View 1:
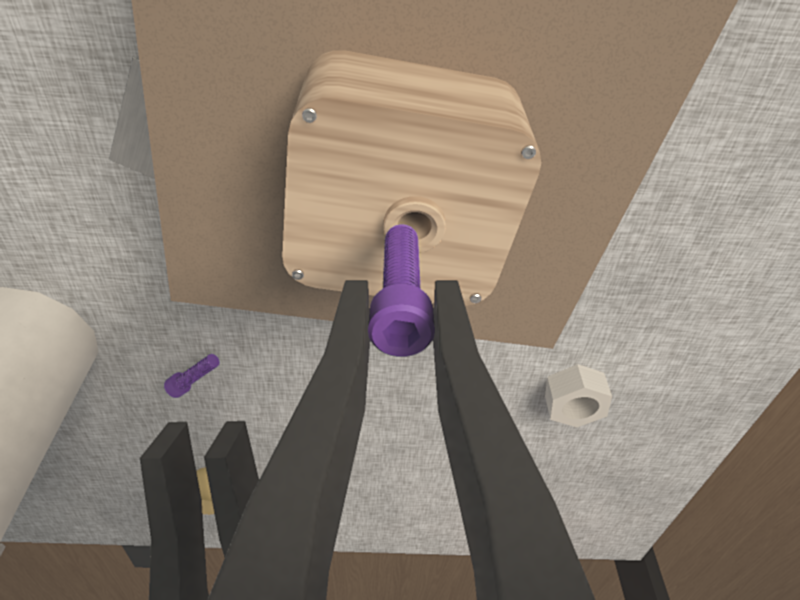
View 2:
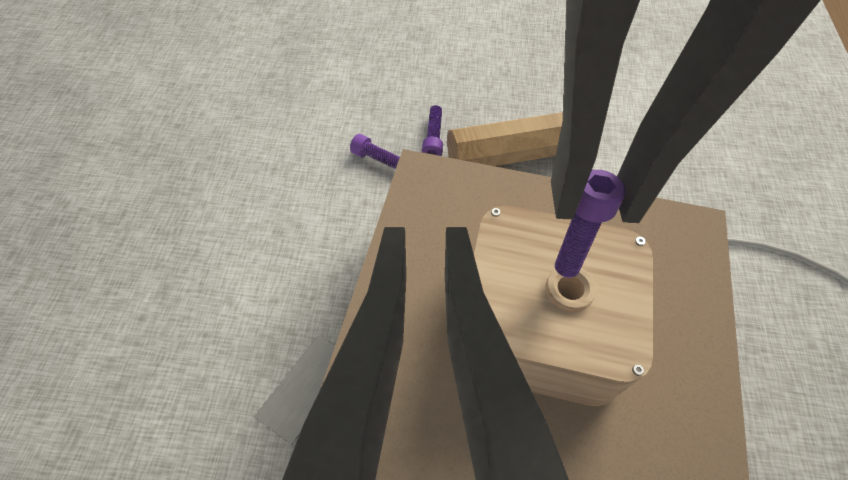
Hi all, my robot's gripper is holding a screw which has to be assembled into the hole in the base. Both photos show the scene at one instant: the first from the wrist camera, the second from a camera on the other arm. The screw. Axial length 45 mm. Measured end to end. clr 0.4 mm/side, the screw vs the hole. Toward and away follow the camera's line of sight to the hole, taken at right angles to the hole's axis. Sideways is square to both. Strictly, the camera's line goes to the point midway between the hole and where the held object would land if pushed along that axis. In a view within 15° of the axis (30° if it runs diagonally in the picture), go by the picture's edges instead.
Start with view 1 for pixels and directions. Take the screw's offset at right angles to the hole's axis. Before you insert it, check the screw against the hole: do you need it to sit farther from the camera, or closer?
Farther
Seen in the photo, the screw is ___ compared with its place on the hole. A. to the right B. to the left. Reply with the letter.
B
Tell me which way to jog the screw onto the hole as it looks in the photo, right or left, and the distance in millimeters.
Right, 4.0 millimeters
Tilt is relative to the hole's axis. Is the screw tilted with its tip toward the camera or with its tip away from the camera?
It's tilted 7° with its tip away from the camera.
